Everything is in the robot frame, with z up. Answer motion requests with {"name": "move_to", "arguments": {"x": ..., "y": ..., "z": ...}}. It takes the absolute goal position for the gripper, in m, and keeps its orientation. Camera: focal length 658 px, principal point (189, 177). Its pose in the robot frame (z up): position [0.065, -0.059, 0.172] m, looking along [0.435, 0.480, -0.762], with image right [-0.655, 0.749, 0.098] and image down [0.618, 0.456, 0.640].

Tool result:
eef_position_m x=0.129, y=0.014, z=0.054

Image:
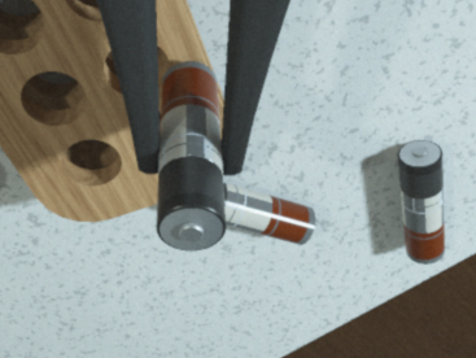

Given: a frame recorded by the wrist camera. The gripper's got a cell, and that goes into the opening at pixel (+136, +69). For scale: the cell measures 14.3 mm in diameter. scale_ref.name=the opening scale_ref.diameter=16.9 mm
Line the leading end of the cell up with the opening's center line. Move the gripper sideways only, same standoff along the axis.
{"name": "move_to", "arguments": {"x": 0.135, "y": 0.002, "z": 0.054}}
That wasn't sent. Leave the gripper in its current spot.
{"name": "move_to", "arguments": {"x": 0.129, "y": 0.014, "z": 0.054}}
